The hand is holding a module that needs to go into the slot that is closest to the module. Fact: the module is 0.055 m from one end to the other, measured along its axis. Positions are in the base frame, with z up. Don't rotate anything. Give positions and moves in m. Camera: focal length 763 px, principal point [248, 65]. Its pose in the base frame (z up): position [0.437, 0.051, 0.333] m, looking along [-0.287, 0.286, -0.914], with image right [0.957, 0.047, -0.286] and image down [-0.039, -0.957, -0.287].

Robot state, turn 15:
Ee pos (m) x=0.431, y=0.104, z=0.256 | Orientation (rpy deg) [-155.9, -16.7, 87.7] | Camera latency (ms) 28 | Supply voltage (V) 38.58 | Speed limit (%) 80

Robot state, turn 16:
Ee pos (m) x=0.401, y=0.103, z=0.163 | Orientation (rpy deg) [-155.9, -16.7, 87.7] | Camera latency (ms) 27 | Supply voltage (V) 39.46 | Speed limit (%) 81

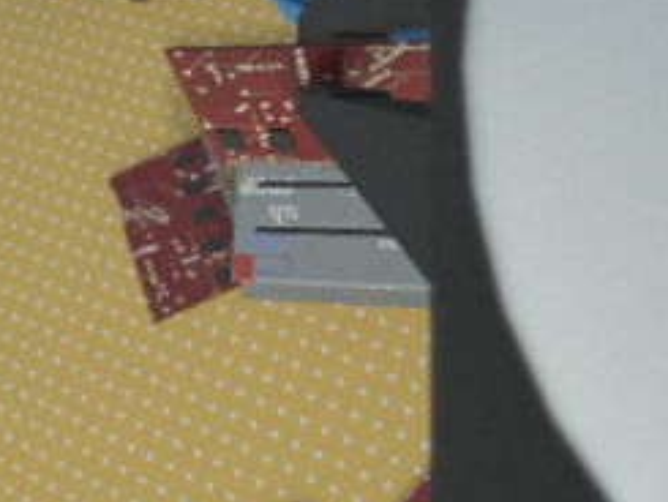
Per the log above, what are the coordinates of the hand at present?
x=0.401, y=0.103, z=0.163
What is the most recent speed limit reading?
81%
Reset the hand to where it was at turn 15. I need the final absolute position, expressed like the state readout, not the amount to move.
x=0.431, y=0.104, z=0.256
